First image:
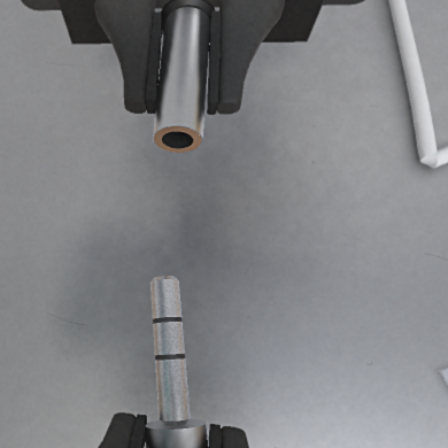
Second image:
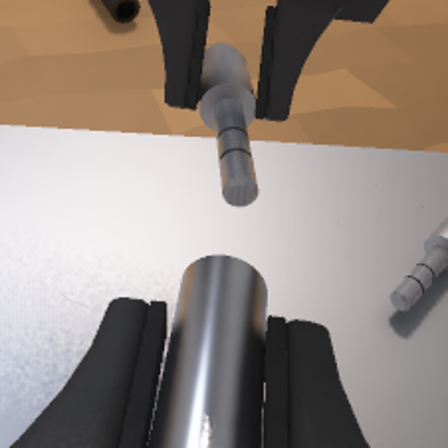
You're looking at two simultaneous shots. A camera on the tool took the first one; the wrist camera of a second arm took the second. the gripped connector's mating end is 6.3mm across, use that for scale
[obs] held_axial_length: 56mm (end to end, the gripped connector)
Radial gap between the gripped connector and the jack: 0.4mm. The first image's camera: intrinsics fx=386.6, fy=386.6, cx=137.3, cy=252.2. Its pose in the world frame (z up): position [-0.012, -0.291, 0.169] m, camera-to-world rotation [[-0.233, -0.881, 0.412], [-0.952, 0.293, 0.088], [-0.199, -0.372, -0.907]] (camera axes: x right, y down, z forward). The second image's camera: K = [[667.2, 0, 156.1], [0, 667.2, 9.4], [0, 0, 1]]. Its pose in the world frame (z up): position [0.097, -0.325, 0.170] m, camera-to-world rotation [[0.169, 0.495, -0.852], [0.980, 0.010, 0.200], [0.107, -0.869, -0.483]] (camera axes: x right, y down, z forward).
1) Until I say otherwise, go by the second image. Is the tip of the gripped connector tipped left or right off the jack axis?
right
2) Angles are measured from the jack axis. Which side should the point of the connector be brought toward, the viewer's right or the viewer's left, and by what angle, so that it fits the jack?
The viewer's left, 9°
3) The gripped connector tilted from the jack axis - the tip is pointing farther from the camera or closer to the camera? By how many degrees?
closer, 1°
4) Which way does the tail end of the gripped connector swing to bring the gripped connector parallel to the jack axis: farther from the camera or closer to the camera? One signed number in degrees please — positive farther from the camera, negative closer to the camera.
-1
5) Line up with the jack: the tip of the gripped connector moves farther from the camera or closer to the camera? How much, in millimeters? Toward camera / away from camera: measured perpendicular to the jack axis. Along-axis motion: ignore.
closer, 7.6 mm
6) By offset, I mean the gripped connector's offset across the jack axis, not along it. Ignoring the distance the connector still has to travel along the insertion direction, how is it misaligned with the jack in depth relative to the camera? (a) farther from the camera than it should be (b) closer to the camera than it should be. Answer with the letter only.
a
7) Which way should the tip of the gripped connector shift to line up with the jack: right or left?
left
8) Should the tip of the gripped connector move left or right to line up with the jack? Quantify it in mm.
left, 0.9 mm
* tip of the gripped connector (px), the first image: (164, 277)
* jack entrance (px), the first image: (177, 140)
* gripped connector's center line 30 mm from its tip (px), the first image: (174, 423)
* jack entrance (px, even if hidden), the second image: (223, 289)
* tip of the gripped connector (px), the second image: (240, 195)
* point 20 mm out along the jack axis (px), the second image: (235, 193)
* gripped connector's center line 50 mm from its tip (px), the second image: (222, 67)
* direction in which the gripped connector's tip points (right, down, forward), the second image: [-0.03, 0.36, -0.93]
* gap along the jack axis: 29.7 mm
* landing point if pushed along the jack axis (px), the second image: (226, 334)
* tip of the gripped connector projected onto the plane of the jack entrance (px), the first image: (174, 157)
